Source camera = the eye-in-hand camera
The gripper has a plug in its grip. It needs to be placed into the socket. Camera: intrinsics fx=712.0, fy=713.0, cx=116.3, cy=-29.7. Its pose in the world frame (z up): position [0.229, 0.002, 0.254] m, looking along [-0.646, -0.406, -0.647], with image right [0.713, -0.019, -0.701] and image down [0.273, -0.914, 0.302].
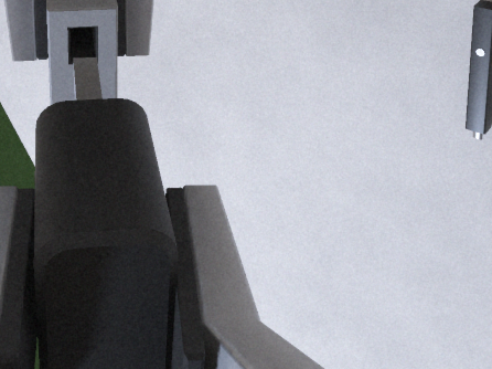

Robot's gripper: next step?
It's lined up and straight, so guide it straight in.

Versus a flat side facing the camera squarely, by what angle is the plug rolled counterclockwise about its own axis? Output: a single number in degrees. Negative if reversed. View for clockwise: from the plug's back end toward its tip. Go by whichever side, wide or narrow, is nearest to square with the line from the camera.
-4

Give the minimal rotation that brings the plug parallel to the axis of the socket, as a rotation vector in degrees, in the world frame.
[0, 0, 0]

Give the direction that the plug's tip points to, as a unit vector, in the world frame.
[-0.77, 0.00, -0.64]

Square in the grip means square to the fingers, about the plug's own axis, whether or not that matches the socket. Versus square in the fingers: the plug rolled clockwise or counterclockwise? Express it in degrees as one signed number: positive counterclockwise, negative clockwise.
0

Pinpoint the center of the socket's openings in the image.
(83, 95)

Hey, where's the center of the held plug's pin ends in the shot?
(85, 124)

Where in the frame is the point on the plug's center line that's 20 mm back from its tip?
(93, 203)

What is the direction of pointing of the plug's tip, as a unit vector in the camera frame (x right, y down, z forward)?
[-0.10, -0.40, 0.91]

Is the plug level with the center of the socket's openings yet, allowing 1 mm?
No

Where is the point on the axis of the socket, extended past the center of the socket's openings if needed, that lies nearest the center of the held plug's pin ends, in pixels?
(86, 124)

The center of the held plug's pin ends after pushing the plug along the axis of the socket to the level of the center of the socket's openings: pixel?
(83, 96)
